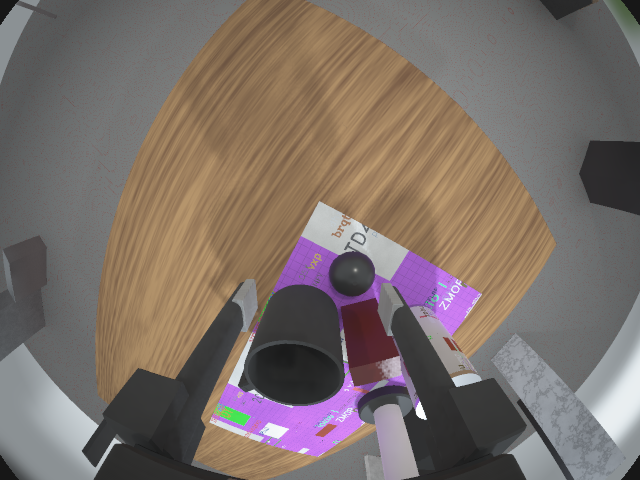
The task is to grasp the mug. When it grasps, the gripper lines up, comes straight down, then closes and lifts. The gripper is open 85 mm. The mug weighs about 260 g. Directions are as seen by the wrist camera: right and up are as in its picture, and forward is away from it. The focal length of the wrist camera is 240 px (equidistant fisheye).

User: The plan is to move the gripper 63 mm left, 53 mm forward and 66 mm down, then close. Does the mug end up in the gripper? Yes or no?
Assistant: Yes

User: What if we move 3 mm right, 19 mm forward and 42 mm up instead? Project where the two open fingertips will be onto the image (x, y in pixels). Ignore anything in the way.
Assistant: (265, 233) and (377, 236)

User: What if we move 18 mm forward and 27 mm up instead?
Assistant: (262, 253) and (374, 256)

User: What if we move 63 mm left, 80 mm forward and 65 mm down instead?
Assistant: (224, 331) and (299, 338)

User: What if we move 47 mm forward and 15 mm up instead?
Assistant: (270, 265) and (366, 268)
